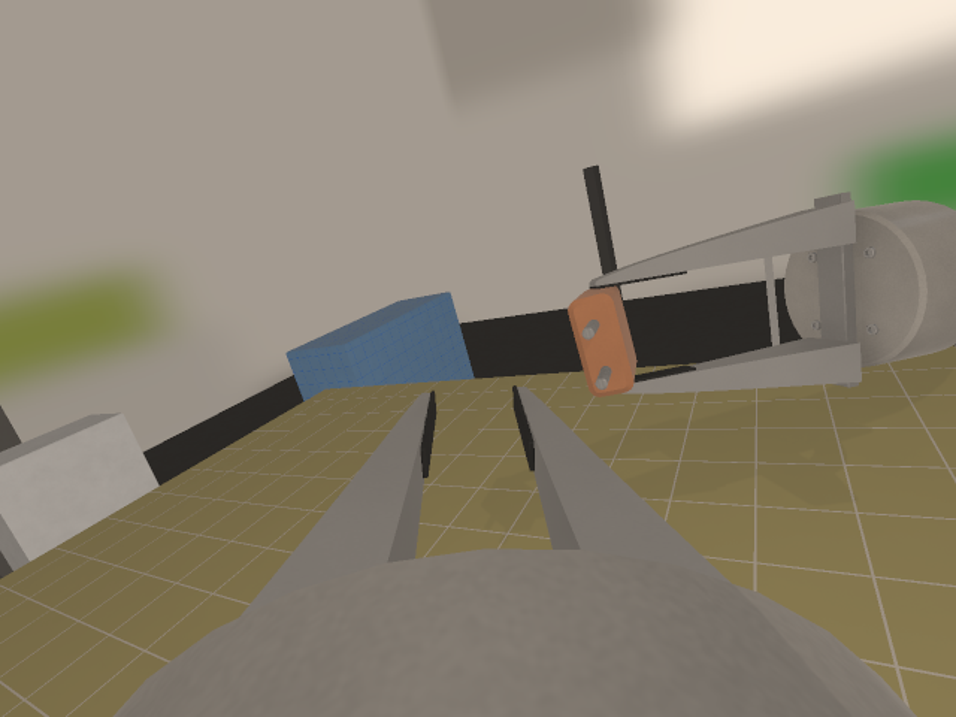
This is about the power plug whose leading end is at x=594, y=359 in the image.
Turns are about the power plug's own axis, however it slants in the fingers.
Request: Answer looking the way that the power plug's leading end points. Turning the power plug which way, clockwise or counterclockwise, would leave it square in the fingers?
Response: Counterclockwise
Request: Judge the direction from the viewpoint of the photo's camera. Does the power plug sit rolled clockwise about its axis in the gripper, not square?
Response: No
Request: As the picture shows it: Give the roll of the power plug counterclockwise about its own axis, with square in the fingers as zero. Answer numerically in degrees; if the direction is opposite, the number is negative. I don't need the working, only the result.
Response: 7.1
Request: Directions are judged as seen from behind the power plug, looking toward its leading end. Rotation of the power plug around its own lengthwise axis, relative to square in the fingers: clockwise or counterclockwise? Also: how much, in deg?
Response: 7.1 degrees clockwise
